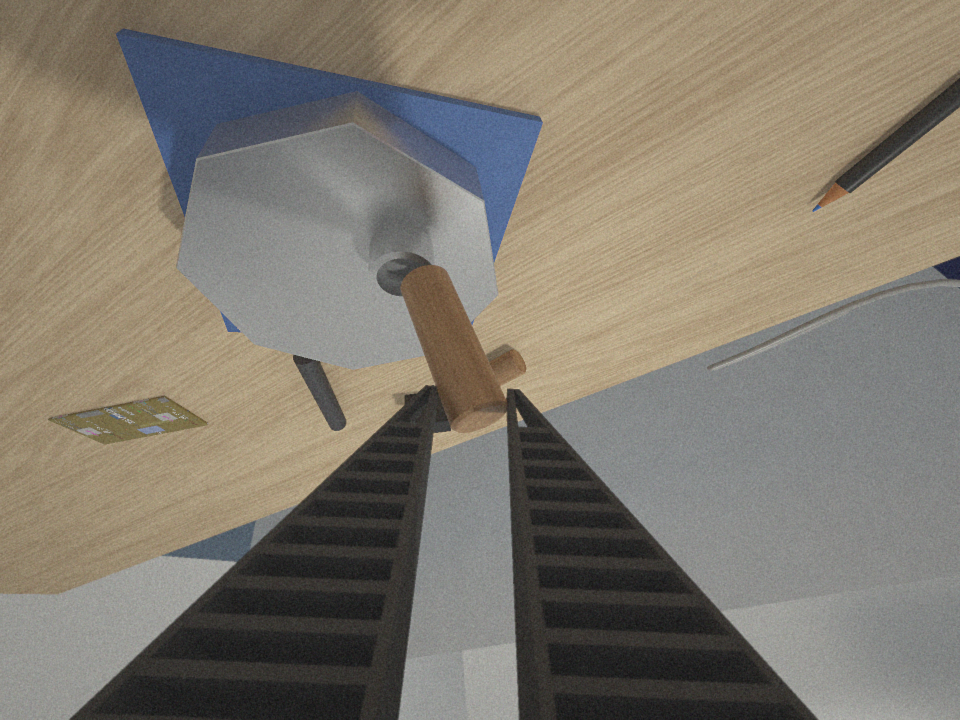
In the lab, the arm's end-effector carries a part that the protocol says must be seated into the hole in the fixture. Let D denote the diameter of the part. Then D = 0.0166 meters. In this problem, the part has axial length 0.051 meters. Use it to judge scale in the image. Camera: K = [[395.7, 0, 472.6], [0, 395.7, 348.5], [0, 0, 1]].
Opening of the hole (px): [402, 278]
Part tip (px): [424, 281]
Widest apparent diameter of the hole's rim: 51 px
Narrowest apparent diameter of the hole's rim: 38 px
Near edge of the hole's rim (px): [401, 258]
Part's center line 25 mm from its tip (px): [449, 341]
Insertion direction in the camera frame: [-0.12, -0.79, 0.60]
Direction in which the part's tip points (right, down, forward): [-0.36, -0.80, 0.49]
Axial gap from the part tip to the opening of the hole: 2.9 mm
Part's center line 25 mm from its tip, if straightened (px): [428, 341]
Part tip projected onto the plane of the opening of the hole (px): [423, 275]
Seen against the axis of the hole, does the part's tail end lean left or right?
Right
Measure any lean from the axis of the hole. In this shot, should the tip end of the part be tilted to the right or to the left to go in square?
It should be tilted to the right.
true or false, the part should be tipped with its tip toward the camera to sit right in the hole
false
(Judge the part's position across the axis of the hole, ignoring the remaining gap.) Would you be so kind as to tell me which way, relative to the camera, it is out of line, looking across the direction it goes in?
Toward the camera
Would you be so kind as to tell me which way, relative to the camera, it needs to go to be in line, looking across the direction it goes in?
Away from the camera
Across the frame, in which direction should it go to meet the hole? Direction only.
left
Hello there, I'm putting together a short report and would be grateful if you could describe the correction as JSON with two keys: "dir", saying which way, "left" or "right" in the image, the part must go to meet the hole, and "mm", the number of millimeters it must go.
{"dir": "left", "mm": 7.1}
